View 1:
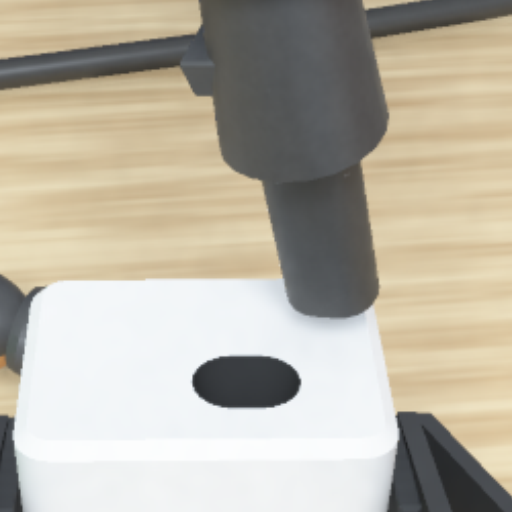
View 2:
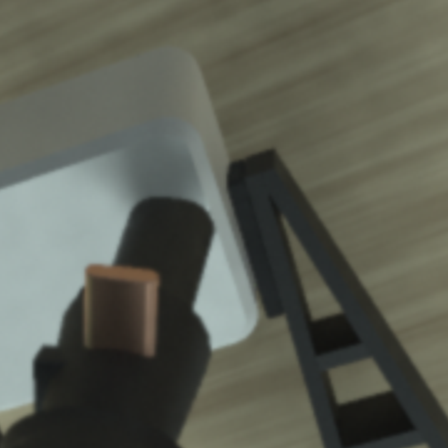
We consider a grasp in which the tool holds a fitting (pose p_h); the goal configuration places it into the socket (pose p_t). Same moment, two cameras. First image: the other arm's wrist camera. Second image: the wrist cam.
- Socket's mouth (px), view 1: [246, 381]
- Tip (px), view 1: [333, 294]
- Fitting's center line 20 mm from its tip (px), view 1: [302, 130]
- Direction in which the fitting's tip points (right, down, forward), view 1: [0.23, 0.63, 0.75]
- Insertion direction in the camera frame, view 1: [0.00, 0.72, 0.69]
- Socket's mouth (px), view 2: [120, 303]
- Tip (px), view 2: [172, 223]
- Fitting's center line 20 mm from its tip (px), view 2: [135, 342]
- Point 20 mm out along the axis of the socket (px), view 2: [115, 397]
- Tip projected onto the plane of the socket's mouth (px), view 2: [172, 208]
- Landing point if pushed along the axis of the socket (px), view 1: [330, 324]
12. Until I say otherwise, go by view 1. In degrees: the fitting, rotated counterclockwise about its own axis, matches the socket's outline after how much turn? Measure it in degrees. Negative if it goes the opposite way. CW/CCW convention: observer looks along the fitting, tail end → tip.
21
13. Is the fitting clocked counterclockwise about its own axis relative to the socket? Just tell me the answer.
No
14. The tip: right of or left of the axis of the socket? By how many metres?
0.0081 m right
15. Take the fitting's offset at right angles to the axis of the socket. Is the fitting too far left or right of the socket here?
right
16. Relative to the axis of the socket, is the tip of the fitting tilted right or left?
Right
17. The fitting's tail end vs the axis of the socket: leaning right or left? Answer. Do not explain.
Left
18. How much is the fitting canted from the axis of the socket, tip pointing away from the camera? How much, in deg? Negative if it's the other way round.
7
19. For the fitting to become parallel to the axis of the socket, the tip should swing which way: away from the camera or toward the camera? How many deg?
7° toward
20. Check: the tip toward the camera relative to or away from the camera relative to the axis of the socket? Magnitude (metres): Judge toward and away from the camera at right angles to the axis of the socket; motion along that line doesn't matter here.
0.0102 m away
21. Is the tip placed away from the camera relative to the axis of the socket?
Yes
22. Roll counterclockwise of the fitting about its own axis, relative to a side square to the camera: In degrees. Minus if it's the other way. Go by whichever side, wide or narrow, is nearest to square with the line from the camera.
-23
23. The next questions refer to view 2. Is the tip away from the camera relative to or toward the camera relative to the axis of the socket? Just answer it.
Toward
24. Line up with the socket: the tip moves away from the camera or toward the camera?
Away
